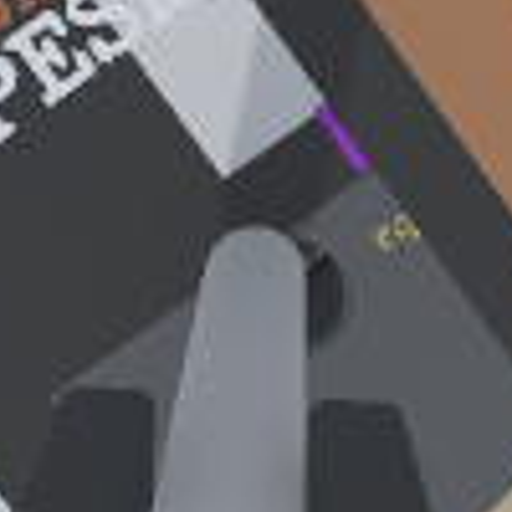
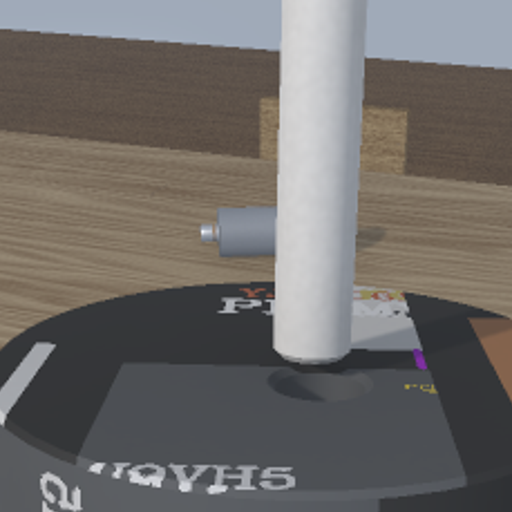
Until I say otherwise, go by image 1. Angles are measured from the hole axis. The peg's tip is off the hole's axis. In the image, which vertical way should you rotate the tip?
Up
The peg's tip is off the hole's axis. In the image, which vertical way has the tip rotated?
Down
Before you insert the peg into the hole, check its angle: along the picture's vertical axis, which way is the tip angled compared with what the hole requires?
Down
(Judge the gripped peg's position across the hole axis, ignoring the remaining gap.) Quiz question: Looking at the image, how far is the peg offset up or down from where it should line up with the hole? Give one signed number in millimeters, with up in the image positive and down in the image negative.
+1.6 mm
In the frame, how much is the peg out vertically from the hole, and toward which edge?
1.6 mm, toward the top edge
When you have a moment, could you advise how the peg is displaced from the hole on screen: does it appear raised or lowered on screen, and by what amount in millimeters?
Raised, 1.6 mm
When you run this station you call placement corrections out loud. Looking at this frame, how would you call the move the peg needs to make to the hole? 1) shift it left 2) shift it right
2
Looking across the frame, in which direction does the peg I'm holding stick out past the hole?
To the left.
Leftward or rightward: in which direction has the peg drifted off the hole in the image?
Leftward
